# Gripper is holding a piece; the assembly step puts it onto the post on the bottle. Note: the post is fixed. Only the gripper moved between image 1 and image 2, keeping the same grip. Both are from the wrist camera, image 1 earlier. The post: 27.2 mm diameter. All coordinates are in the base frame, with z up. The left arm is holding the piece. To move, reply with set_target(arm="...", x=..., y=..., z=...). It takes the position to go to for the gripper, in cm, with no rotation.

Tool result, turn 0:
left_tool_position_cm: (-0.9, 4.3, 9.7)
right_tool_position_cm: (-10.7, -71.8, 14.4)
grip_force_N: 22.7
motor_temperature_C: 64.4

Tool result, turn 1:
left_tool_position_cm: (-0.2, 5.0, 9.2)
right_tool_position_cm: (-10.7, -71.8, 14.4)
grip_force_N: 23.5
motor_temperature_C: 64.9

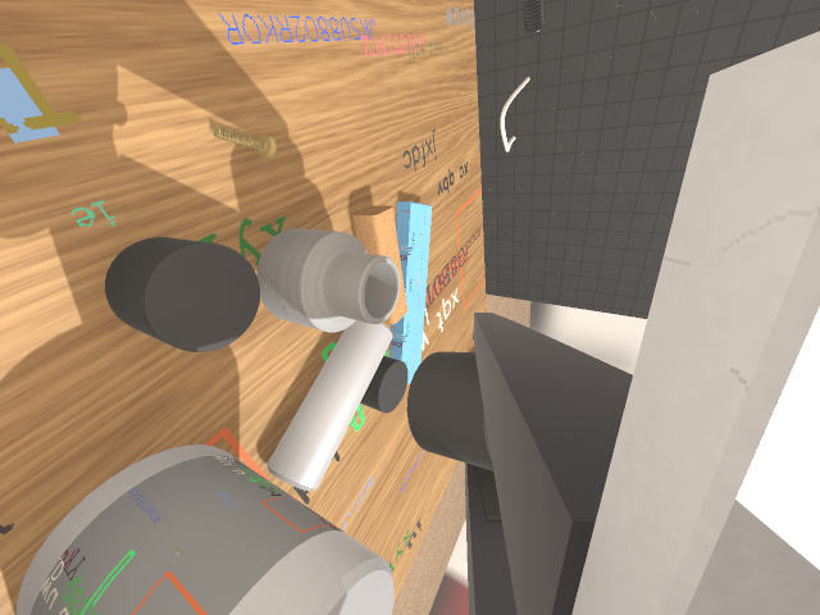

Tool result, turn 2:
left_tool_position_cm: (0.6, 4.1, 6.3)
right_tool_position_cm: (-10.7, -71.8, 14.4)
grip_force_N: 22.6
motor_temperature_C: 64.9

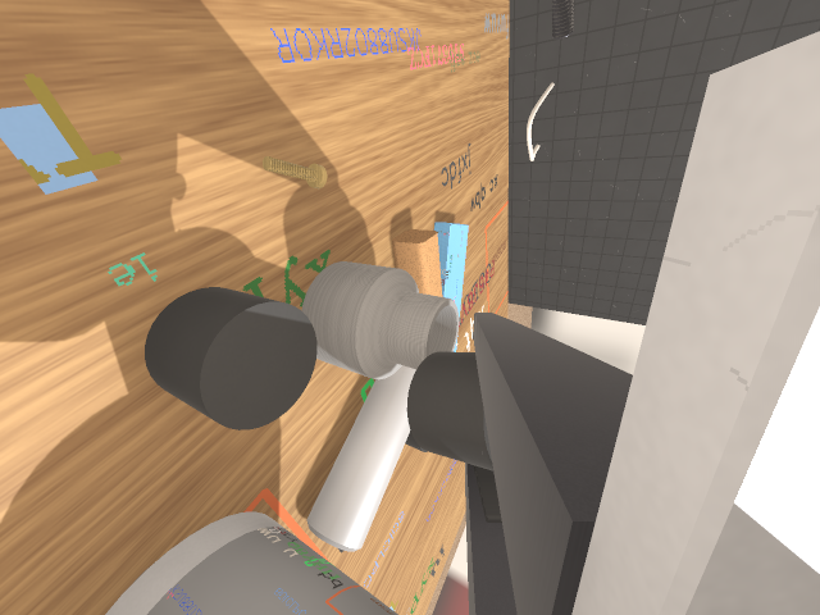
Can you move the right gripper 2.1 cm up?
set_target(arm="right", x=-10.7, y=-71.8, z=16.5)

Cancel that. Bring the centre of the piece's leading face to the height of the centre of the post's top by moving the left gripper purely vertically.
set_target(arm="left", x=0.6, y=4.1, z=5.8)

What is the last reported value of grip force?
22.6 N
